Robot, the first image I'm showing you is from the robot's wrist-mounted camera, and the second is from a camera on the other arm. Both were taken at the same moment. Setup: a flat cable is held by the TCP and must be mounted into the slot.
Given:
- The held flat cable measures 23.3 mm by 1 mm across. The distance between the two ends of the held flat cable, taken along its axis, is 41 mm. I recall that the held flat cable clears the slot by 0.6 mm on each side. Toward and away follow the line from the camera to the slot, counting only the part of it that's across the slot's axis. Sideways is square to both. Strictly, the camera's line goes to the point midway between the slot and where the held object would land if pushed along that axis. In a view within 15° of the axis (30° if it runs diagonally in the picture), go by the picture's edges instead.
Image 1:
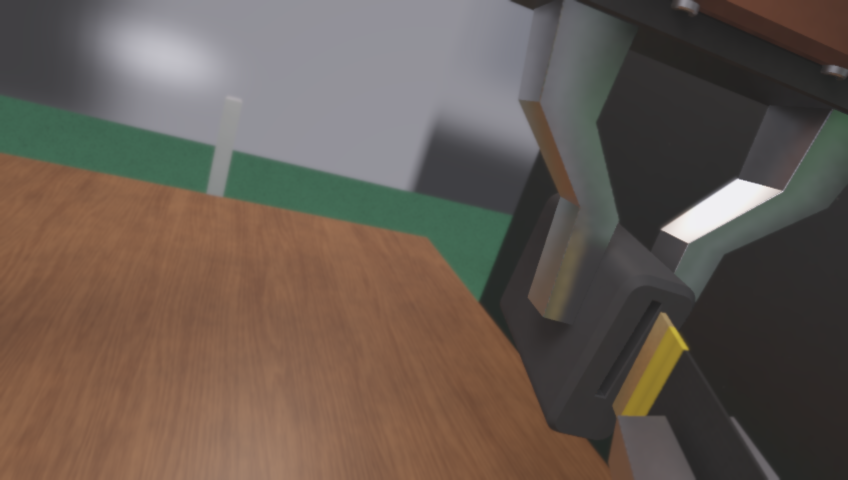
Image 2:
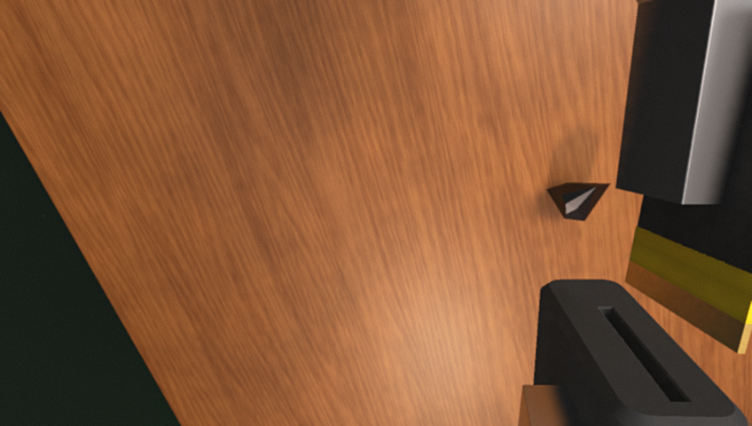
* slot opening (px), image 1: (627, 351)
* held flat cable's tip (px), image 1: (637, 362)
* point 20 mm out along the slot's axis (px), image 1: (679, 423)
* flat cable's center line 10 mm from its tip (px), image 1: (656, 401)
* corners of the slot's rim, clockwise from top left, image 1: (652, 301), (662, 304), (605, 397), (596, 395)
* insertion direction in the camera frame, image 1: [-0.08, -0.42, 0.91]
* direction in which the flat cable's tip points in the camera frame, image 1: [0.05, -0.46, 0.89]
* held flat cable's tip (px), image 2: (674, 311)
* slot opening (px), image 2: (636, 346)
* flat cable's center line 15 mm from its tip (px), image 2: (697, 213)
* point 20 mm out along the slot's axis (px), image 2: (654, 228)
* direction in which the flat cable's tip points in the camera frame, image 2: [-0.06, 0.97, 0.23]
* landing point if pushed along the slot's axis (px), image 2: (666, 356)
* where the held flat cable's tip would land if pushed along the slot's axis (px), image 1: (620, 338)

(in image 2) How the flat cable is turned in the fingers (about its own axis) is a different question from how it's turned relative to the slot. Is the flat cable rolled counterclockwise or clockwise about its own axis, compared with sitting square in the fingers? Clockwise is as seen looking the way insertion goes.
clockwise

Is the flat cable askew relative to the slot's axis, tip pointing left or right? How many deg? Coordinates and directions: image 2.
left, 3°

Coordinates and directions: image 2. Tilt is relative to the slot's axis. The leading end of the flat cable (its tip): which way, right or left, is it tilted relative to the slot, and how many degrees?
Left, 3°

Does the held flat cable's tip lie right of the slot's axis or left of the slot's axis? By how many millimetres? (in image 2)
right, 4 mm

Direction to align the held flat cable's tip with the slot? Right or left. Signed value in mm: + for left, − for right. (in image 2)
4

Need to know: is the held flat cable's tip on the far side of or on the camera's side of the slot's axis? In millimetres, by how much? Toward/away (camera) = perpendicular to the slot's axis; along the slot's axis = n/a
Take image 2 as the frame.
camera's side, 1 mm

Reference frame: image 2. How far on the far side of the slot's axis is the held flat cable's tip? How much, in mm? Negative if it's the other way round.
-1

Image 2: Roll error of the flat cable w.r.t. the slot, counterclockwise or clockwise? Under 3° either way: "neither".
counterclockwise

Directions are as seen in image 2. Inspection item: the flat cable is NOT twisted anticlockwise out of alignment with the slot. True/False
False

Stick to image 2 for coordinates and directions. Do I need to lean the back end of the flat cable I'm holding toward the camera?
Yes.

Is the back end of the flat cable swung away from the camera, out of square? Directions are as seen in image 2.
Yes

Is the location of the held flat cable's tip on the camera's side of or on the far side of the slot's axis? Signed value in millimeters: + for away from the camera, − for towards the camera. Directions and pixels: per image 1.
-4

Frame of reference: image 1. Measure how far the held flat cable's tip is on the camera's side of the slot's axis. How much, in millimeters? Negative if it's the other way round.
4
